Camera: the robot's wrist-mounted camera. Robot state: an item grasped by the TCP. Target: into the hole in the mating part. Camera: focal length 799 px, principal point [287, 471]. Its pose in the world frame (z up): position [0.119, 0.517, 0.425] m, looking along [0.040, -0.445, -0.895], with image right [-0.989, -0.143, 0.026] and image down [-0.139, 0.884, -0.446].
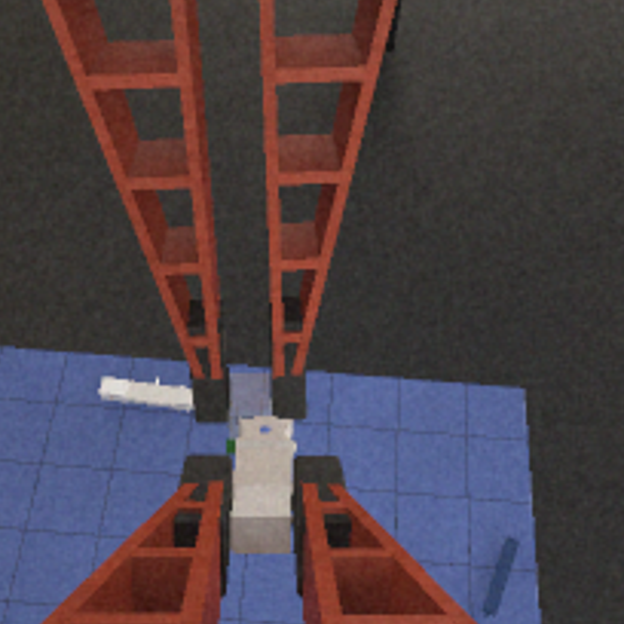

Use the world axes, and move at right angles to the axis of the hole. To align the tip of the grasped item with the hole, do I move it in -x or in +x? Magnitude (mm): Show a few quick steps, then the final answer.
Move right ≈ -4.2 mm, along [-0.99, -0.16, -0.01]
Move away from the camera ≈ 1.6 mm, along [-0.07, 0.50, -0.86]
x: -4.2 × -0.99 + 1.6 × -0.07 = 4.0 mm
Answer: +x, 4.0 mm
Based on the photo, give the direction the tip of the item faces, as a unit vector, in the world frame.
[0.10, -0.71, -0.70]
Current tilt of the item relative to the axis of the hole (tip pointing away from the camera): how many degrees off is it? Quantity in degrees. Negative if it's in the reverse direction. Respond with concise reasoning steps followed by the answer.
Tip at [265, 423]
50 mm back along its center line: [263, 486]
If it were straight, that would be at [267, 532]
The difference has a component of 42.3 px towards the camera
At about 3.66 px/mm, that's 42.3 / 3.66 = 11.6 mm
Its rear end leans asin(11.6 / 50) = 13° that way, so its tip points away from the camera
Answer: +13
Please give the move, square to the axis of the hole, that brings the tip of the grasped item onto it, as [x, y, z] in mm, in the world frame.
[4.0, 1.5, -1.3]
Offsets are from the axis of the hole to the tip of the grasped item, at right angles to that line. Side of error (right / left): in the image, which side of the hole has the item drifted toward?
Right
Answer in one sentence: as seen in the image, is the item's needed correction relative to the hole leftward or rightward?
Its needed correction is leftward.
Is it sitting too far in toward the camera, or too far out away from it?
Too far in toward the camera
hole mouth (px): [250, 425]
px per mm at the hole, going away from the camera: 3.1
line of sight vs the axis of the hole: 30°
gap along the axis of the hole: 1.3 mm
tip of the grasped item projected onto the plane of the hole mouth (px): [265, 421]
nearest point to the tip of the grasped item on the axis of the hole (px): [250, 428]
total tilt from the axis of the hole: 13°
